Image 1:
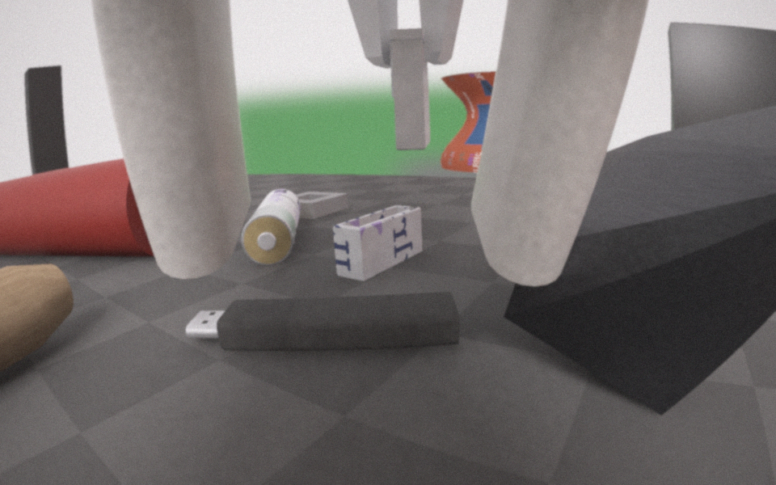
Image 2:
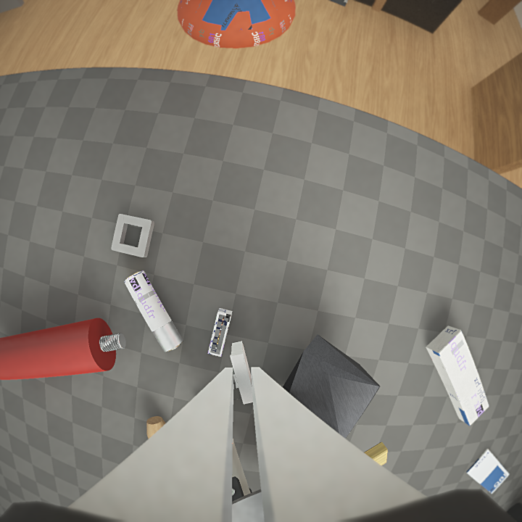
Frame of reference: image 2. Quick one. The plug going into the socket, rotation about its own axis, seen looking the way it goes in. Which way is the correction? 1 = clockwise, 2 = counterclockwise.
1
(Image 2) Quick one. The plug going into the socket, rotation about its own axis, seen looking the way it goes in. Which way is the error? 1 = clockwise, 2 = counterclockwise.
2
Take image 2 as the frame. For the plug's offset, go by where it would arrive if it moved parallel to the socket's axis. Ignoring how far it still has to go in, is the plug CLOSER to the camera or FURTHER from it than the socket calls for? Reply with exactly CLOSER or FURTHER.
FURTHER
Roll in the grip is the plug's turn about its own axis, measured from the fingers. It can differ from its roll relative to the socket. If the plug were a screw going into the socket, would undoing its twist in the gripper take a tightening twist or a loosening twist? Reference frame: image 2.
It would take a tightening twist of 12 degrees.
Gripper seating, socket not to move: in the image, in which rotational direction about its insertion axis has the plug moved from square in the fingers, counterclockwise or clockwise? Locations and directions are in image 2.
Counterclockwise
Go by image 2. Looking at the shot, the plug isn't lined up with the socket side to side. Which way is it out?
Right
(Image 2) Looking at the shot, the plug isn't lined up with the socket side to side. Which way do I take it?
Left
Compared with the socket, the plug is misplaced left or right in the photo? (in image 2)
Right
